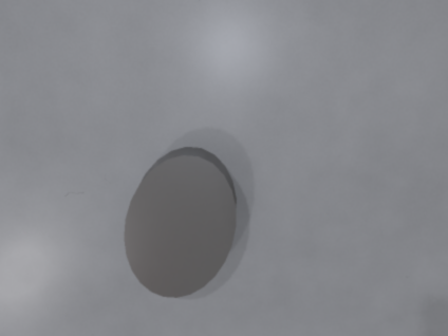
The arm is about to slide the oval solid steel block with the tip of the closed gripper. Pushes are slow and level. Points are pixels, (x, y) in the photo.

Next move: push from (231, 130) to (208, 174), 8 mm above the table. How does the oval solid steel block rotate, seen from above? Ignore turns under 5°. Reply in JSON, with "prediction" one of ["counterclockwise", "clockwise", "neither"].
{"prediction": "neither"}
